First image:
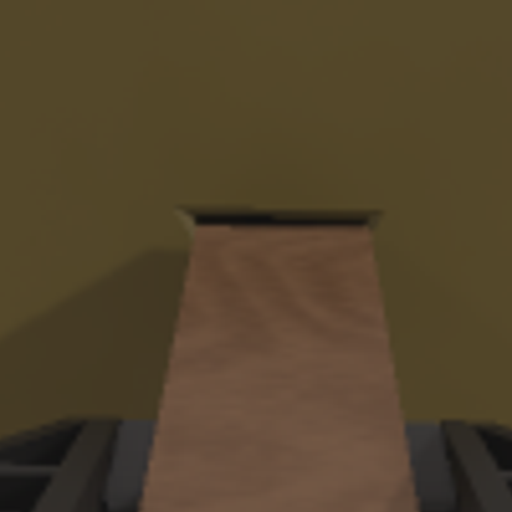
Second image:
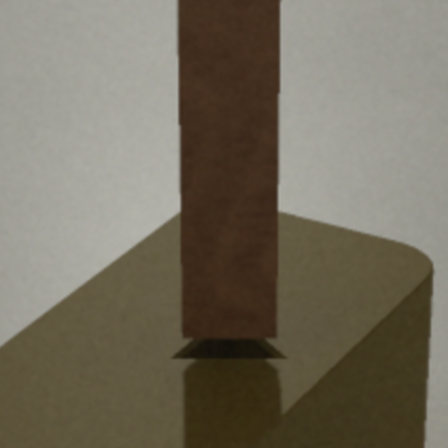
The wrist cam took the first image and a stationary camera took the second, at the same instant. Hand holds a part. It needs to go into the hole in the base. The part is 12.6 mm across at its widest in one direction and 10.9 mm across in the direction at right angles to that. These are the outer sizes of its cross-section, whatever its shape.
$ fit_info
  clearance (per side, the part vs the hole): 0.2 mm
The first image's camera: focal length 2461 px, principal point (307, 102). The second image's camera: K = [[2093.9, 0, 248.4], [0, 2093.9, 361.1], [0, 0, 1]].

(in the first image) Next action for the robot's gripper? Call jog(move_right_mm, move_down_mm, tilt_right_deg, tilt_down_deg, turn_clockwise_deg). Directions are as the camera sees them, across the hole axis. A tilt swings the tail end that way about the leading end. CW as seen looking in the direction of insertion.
jog(-0.2, 0.0, 0, 0, 0)
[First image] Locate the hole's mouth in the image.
(279, 269)
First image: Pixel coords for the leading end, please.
(282, 276)
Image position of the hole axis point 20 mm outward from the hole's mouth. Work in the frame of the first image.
(278, 329)
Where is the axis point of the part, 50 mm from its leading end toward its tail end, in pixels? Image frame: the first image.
(279, 471)
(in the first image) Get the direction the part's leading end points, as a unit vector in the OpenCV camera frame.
[-0.01, -0.14, 0.99]
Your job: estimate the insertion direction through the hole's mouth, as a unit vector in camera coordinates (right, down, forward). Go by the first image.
[-0.01, -0.13, 0.99]
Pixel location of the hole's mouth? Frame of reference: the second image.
(228, 341)
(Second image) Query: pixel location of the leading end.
(229, 324)
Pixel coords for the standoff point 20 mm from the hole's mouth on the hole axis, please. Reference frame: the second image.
(228, 208)
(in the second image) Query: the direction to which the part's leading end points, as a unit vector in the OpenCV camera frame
[0.00, 0.86, 0.51]
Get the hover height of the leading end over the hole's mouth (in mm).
2.5 mm
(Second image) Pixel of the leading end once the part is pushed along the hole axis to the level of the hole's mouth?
(229, 340)
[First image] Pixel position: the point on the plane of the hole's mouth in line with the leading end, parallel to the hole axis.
(282, 269)
